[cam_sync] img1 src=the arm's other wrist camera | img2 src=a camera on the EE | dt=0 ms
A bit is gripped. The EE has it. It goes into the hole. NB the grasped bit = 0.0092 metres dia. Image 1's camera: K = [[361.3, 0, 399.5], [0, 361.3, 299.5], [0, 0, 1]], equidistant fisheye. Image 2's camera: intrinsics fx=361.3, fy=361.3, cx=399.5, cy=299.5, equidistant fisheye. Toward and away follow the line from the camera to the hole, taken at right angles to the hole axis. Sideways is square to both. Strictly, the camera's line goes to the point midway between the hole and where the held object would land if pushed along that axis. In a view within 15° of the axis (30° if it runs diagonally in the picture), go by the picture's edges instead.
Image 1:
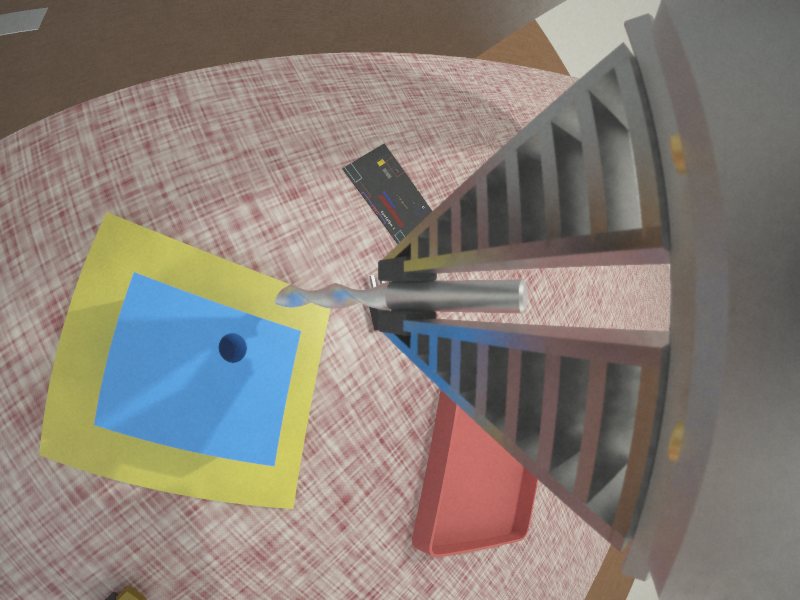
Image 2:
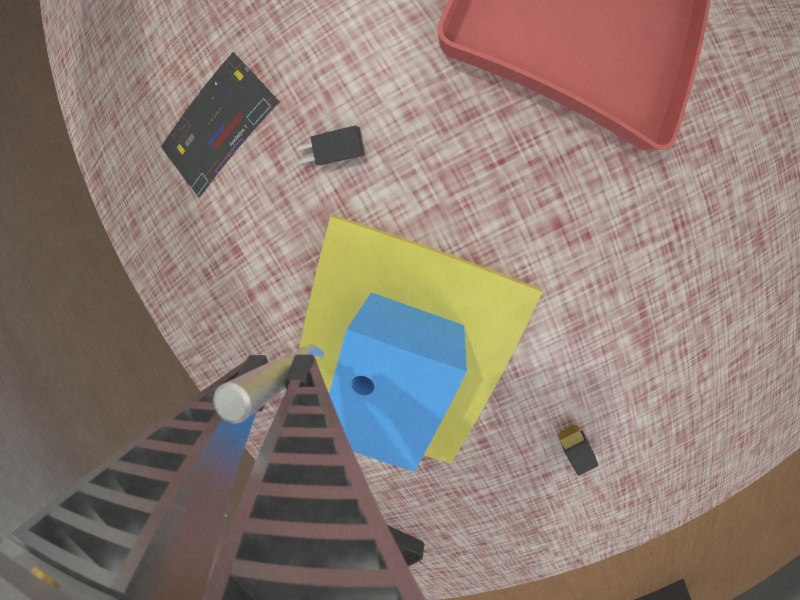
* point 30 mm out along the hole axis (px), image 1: [251, 343]

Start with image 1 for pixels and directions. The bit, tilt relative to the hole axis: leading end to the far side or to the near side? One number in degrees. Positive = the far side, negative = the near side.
-17

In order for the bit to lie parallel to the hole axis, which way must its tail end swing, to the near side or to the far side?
near side
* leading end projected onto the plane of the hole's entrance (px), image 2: [319, 346]

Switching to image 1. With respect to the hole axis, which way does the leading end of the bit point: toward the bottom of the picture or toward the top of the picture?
up
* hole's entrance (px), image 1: [232, 347]
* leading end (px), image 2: [316, 351]

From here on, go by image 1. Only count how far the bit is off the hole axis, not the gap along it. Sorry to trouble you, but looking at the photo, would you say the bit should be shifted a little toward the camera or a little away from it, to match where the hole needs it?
toward

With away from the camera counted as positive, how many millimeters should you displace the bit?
-26 mm
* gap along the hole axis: 5 mm
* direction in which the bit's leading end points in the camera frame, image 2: [-0.03, 0.02, 1.00]
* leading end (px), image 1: [281, 295]
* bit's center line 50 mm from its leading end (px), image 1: [384, 295]
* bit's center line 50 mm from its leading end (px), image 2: [286, 369]
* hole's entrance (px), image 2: [362, 385]

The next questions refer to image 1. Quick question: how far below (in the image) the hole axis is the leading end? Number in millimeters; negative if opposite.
-11

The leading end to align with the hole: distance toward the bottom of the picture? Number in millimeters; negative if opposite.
11
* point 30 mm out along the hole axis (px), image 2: [346, 423]
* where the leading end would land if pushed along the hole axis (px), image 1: [277, 297]
